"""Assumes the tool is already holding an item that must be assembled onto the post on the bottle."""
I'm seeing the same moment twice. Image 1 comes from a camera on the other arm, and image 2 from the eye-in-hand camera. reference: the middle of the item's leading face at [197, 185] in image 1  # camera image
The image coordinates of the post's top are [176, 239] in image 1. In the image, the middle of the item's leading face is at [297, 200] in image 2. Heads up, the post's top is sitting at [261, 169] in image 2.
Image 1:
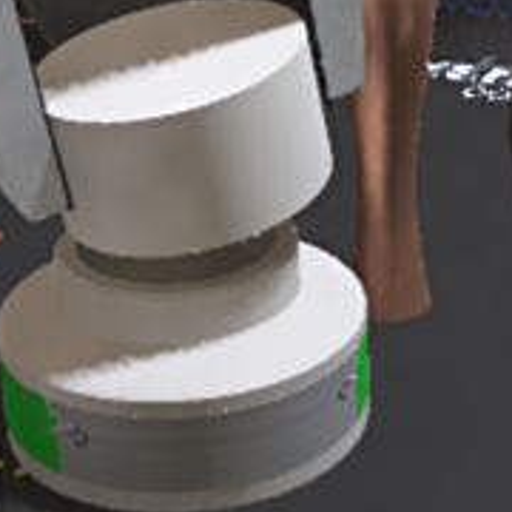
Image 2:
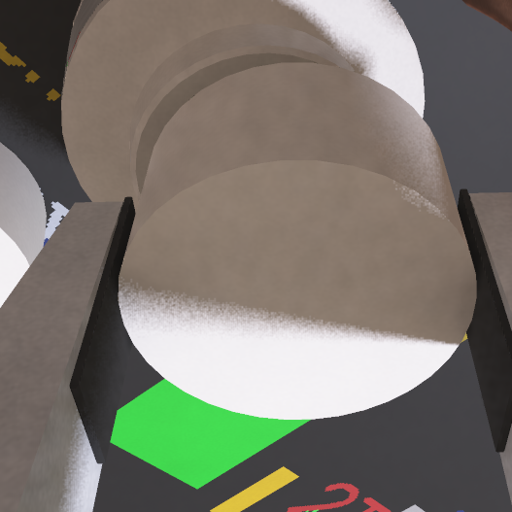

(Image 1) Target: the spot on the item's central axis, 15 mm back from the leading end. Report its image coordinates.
[178, 109]
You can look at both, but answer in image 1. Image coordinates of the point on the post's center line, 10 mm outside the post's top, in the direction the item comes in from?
[172, 187]
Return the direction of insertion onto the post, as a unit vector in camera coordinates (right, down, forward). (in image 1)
[0.05, 0.93, 0.36]
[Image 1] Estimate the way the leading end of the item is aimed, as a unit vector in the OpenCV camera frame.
[0.20, 0.88, 0.42]
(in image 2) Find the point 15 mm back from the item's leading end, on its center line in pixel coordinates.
[298, 260]
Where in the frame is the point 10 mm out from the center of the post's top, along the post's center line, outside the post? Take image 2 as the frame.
[270, 203]
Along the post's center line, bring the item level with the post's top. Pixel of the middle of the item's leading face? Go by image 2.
[288, 168]
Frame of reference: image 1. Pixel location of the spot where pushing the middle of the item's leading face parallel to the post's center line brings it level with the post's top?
[200, 234]
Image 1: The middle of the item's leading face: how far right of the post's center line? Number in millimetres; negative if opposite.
4.4
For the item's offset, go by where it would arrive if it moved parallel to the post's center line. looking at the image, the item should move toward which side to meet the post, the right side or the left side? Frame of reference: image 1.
the left side
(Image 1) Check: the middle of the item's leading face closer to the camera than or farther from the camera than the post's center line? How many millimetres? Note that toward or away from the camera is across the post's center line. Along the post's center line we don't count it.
1.2 mm farther
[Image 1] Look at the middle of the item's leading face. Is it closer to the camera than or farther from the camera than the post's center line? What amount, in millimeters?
1.2 mm farther
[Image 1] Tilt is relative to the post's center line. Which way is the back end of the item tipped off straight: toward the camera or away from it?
The back end is tipped toward the camera.
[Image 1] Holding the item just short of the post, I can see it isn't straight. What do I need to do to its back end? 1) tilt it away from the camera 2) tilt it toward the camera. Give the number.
1
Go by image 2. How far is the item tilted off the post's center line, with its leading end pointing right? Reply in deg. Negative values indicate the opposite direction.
10
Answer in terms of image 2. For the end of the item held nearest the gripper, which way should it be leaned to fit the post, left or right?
right
